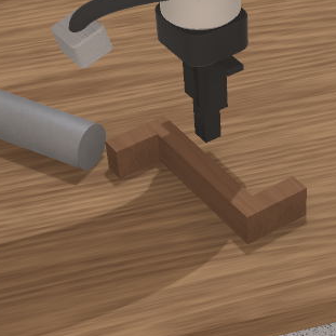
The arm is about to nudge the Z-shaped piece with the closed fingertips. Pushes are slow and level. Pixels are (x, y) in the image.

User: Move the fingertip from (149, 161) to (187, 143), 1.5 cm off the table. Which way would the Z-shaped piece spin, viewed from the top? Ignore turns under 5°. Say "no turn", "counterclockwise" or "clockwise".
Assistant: clockwise
